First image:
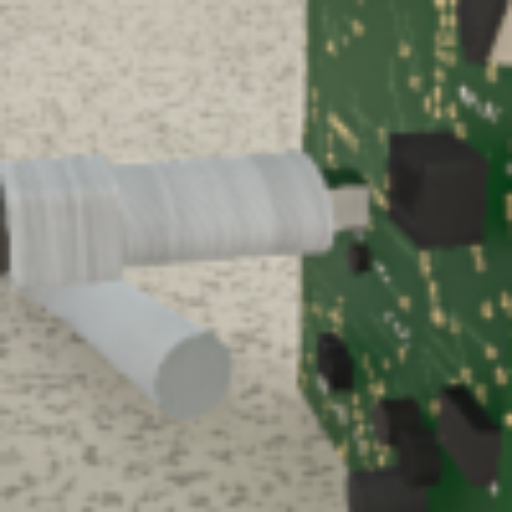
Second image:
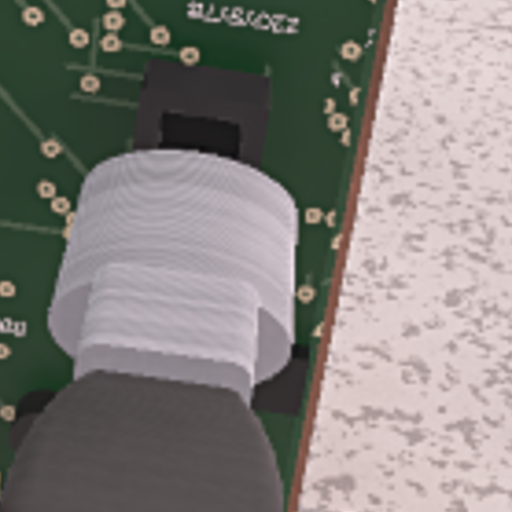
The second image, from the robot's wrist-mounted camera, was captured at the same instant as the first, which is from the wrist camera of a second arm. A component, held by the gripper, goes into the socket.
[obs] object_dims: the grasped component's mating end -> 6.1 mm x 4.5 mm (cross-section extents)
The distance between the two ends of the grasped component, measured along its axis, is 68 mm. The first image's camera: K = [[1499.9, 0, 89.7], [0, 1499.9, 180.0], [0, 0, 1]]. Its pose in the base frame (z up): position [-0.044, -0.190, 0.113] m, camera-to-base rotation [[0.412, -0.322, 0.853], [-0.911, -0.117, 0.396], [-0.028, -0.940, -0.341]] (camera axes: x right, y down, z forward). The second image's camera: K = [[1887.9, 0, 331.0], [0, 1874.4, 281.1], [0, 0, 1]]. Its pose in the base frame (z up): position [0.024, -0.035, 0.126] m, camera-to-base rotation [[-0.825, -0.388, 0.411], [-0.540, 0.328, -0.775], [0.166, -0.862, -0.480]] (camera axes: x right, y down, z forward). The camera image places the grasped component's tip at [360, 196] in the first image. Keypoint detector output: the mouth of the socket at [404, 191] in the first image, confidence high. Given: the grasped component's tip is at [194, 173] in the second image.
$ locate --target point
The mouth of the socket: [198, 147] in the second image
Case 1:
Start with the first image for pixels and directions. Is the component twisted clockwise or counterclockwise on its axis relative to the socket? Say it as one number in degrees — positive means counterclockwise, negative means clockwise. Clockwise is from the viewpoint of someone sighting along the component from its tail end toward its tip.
0
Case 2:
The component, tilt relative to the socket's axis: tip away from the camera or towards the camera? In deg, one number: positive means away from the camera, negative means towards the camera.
0
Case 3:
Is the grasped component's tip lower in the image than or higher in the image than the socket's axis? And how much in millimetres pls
Lower, 0.2 mm
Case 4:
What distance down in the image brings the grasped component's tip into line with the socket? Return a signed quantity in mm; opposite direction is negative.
-0.2
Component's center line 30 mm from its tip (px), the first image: [76, 219]
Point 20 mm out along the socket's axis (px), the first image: [218, 206]
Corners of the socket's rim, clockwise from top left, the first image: [394, 156], [417, 177], [415, 226], [392, 203]
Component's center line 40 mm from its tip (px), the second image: [154, 441]
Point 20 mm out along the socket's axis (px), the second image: [181, 258]
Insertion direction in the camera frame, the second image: [0.00, -0.49, 0.87]
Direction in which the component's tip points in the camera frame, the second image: [0.00, -0.49, 0.87]
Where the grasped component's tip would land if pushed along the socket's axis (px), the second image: [198, 149]
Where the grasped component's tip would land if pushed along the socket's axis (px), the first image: [404, 192]
